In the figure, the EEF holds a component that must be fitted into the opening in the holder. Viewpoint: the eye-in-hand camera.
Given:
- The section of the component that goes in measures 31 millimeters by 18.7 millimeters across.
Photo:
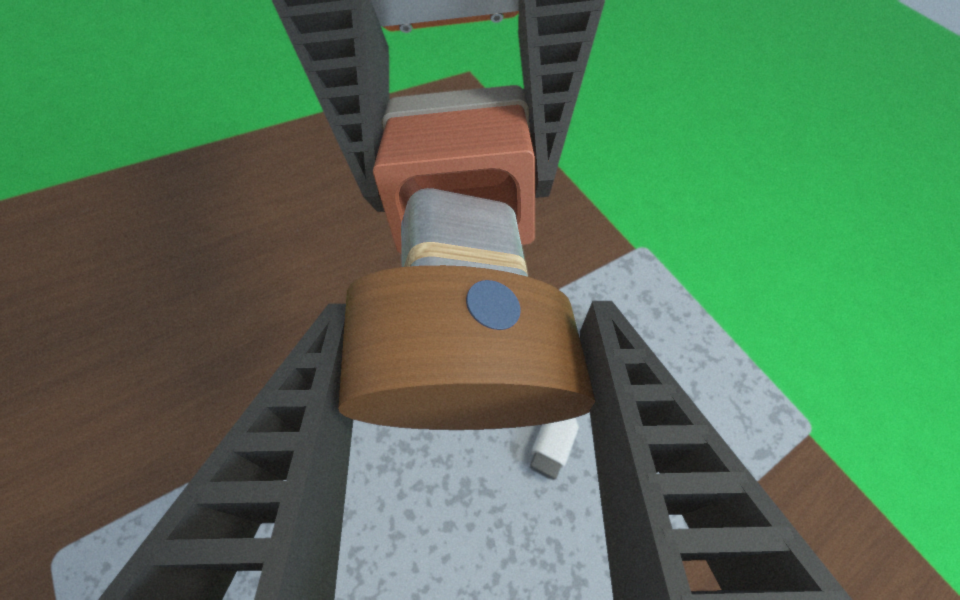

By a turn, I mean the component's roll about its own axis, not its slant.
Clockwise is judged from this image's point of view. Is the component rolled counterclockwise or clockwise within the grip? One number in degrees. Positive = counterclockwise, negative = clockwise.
-20
